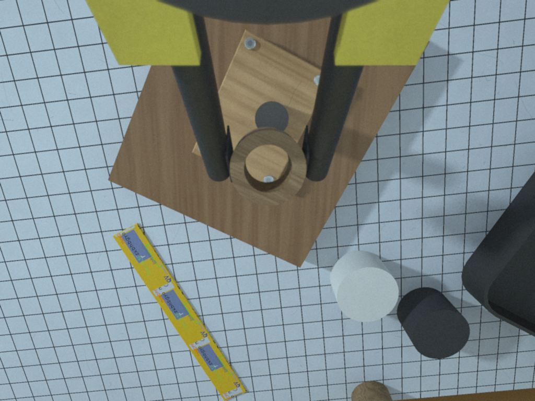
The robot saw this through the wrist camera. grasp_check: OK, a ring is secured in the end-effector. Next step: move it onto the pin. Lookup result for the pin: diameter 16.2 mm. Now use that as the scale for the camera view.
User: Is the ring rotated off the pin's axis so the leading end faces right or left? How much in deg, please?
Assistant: Left, 1.5°
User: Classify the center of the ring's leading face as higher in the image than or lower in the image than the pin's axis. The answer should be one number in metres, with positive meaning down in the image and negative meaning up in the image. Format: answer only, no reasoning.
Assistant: 0.0187
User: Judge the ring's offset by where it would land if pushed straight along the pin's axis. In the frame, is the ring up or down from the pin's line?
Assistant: It's down from the line in the frame.
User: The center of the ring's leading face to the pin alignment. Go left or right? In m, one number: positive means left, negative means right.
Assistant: -0.0023
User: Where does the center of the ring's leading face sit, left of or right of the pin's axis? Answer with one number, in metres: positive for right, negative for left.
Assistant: -0.0023
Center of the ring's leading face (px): (267,161)
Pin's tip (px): (271,118)
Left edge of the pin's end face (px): (254,118)
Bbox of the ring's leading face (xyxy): [233, 126, 300, 193]
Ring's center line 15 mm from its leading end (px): (267,167)
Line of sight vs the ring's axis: 9.4°
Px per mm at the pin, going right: 2.1
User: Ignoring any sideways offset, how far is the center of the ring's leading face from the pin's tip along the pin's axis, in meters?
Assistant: Hard to tell when looking along the axis: about 0.0000 to 0.0130 m. A side view would settle it.
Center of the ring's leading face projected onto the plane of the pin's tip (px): (267,157)
